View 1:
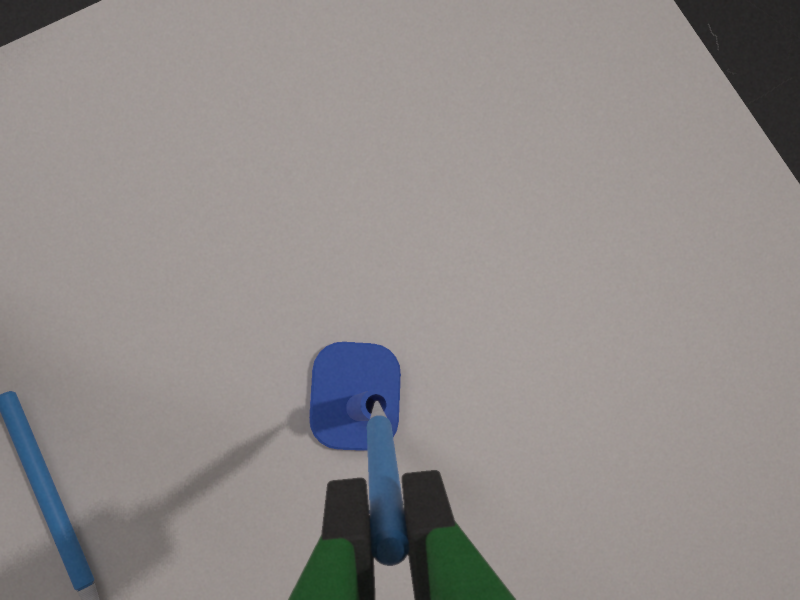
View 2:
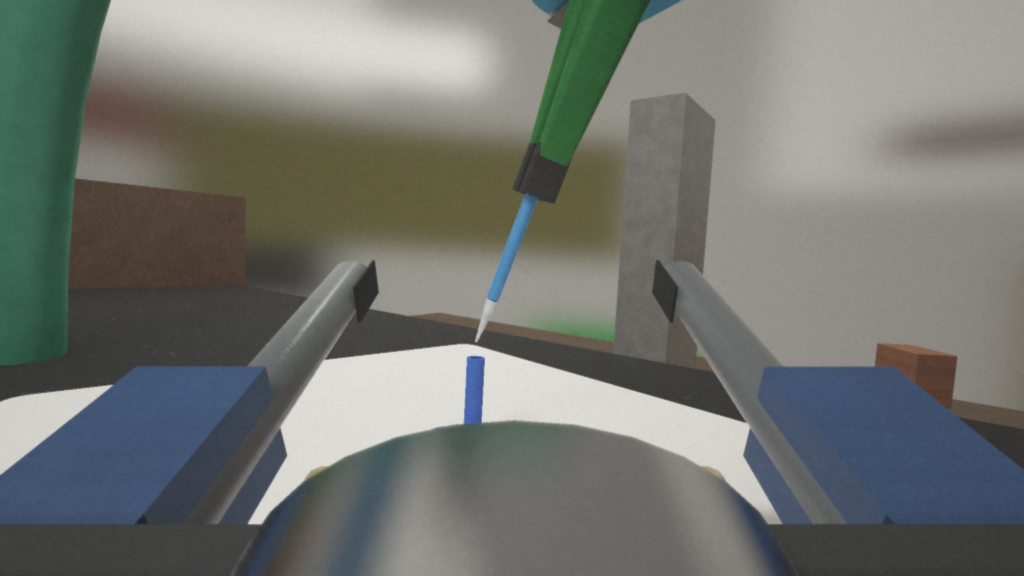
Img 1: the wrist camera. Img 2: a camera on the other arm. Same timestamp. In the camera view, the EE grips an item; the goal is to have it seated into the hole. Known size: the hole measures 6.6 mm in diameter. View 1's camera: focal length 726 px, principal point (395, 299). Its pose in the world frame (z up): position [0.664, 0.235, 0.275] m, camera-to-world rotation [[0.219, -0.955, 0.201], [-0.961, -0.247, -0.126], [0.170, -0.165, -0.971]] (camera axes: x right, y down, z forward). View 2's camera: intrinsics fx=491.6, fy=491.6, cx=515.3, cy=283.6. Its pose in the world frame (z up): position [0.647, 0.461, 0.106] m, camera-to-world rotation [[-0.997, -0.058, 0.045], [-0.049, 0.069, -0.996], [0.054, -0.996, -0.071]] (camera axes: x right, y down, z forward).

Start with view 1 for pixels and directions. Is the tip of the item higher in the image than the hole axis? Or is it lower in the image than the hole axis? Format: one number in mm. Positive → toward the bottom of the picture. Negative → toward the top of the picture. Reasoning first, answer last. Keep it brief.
Leading end at (376, 402), hole at (376, 404)
Gap along the axis ≈ 8.8 mm
Pushed straight in, it lands at (372, 403)
Its miss has a component of 1.1 px toward the top of the picture
Scale that way ≈ 3.21 px/mm
Offset = 1.1 / 3.21 = 0.3 mm
So: -0.3

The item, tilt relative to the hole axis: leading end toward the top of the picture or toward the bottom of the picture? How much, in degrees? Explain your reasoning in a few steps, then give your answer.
Leading end at (376, 402)
50 mm back along its center line: (382, 459)
If it were straight, that would be at (407, 396)
The difference has a component of 62.7 px toward the bottom of the picture
At about 4.33 px/mm, that's 62.7 / 4.33 = 14.5 mm
Its rear end leans asin(14.5 / 50) = 17° that way, so its leading end points toward the top of the picture
So: Up, 17 degrees

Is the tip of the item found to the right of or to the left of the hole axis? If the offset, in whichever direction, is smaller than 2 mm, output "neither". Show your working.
Leading end at (376, 402), hole at (376, 404)
Gap along the axis ≈ 8.8 mm
Pushed straight in, it lands at (372, 403)
Its miss has a component of 3.3 px left
Scale that way ≈ 3.15 px/mm
Offset = 3.3 / 3.15 = 1.0 mm
So: neither

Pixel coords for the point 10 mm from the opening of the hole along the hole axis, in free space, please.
(380, 403)

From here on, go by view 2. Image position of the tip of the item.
(476, 341)

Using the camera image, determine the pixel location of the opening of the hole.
(475, 357)

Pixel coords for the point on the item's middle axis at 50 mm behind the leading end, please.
(509, 253)

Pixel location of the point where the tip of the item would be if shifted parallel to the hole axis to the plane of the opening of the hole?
(475, 358)

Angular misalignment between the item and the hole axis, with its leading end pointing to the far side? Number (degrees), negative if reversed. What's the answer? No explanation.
5

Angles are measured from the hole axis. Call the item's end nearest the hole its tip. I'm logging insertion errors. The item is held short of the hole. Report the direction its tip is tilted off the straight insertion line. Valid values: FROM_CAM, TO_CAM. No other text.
FROM_CAM
